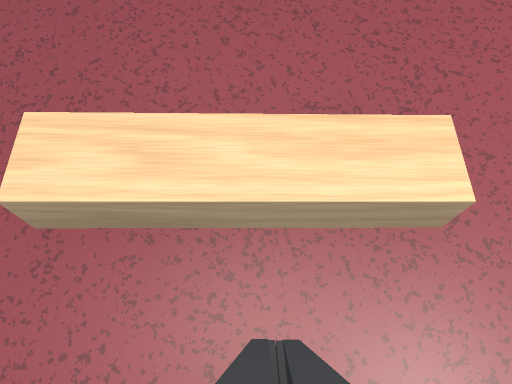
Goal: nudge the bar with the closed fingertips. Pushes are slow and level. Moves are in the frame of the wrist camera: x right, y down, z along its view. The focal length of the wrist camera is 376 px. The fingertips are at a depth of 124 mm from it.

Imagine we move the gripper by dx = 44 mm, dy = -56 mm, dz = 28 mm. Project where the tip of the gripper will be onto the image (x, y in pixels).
(380, 181)

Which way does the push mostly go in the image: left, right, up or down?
up

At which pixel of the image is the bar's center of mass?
(241, 172)

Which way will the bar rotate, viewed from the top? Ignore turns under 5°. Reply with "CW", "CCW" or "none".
CCW
